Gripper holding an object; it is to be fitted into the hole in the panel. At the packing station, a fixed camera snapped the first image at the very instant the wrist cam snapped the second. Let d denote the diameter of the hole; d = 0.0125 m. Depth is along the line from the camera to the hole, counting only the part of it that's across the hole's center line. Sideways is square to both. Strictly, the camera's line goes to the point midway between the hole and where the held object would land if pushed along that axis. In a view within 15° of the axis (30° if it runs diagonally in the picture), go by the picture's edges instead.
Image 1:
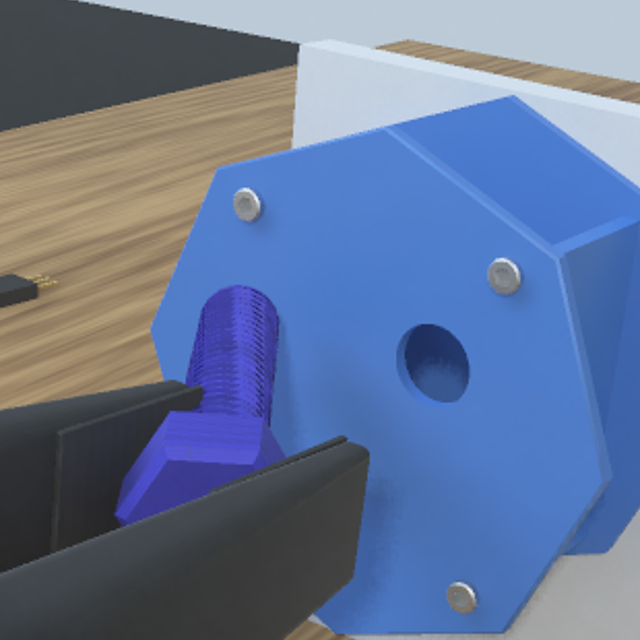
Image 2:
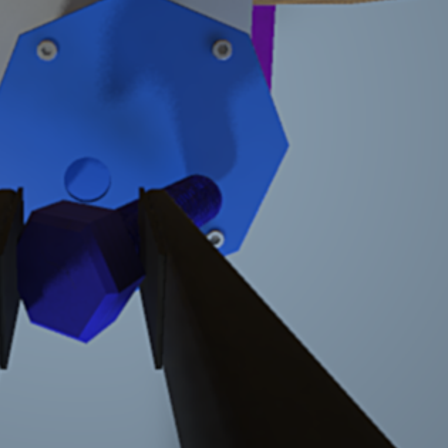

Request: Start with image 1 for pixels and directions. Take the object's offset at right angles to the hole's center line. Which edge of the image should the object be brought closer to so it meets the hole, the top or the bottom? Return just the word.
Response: bottom
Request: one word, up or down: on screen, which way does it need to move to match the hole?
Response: down
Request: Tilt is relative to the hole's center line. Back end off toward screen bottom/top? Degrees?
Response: Toward screen bottom, 21°
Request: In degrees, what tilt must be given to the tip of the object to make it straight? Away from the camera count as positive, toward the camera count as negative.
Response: -28°
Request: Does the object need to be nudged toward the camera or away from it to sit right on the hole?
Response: Toward it
